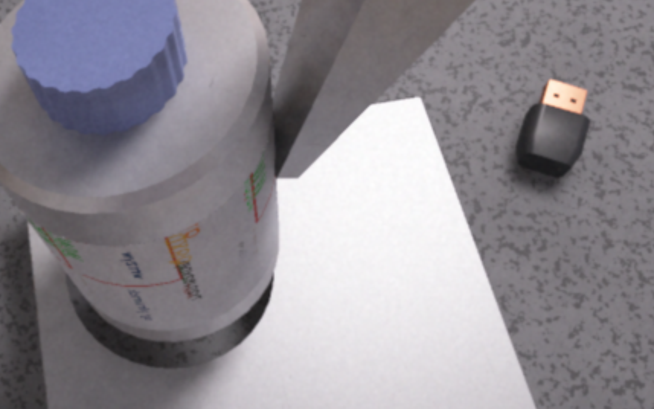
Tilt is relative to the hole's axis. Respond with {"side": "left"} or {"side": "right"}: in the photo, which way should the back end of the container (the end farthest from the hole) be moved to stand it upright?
{"side": "right"}

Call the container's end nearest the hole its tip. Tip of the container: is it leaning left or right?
Right.

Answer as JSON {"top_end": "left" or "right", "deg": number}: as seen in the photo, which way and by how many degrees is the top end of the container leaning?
{"top_end": "left", "deg": 10}

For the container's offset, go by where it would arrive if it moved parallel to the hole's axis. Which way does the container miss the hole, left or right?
right

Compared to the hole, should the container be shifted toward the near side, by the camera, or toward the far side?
Toward the near side, 2 mm.

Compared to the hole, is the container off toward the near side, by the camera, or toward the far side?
Toward the far side, 2 mm.

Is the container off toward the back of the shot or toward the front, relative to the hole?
Toward the back
